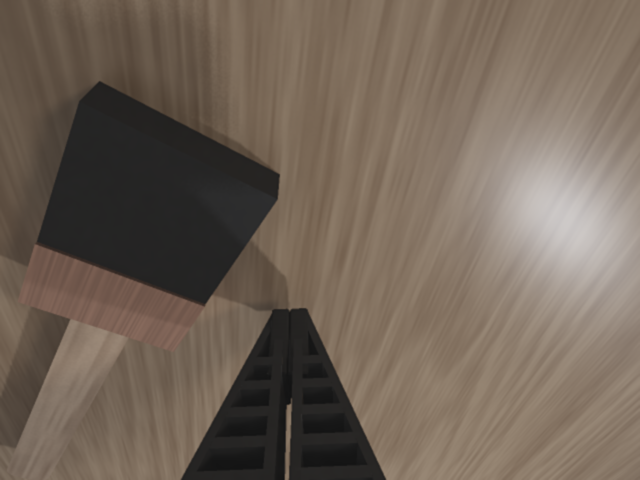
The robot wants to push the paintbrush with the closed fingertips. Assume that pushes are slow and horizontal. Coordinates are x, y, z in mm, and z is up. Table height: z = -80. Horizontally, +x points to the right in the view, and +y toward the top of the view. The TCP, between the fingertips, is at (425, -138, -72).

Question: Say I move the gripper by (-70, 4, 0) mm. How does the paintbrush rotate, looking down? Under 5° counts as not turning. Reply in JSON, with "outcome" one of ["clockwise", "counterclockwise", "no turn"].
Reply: {"outcome": "counterclockwise"}
